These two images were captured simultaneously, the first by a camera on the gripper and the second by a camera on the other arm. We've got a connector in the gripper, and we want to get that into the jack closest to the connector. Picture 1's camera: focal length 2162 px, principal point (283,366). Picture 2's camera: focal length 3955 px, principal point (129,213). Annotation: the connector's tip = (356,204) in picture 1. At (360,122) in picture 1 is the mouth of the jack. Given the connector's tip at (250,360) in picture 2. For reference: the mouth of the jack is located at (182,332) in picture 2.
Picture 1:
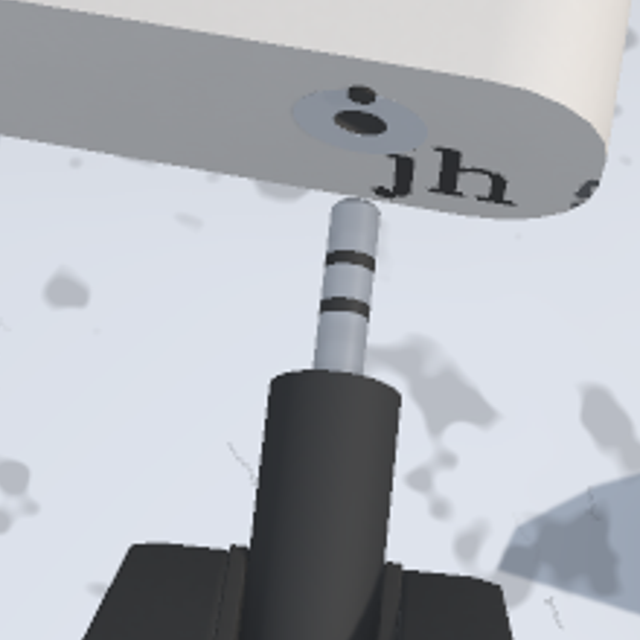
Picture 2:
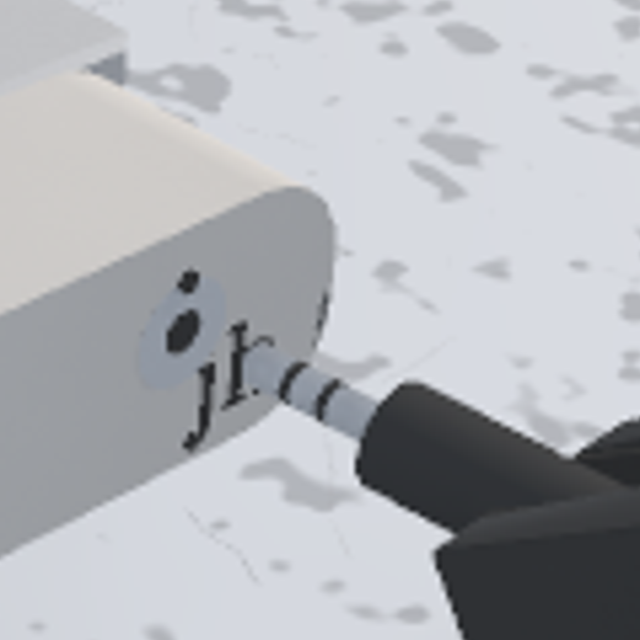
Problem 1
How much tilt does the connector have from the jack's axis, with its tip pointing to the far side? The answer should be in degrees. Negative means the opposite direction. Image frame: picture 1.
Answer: -1

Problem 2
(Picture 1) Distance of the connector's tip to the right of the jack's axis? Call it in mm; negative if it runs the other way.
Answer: 1

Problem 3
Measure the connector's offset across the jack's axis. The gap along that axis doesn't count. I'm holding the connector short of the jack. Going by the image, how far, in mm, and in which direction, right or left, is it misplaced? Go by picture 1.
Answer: 1 mm, right
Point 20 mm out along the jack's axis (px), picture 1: (308,380)
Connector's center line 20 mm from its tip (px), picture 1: (326,475)
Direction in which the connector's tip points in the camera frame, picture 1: [0.11, -0.94, 0.31]
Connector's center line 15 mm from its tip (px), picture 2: (403,439)
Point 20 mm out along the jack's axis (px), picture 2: (371,441)
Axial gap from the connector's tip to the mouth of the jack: 6 mm
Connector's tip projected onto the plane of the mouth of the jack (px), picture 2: (191,325)
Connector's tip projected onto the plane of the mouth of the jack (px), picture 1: (372,122)
